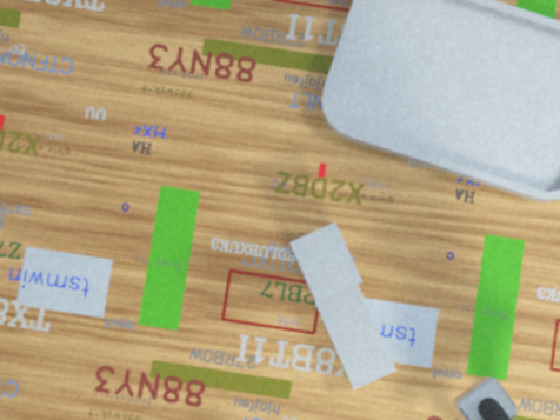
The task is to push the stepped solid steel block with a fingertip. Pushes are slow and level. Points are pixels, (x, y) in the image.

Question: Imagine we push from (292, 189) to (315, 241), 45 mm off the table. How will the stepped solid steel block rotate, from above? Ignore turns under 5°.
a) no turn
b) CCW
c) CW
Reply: a
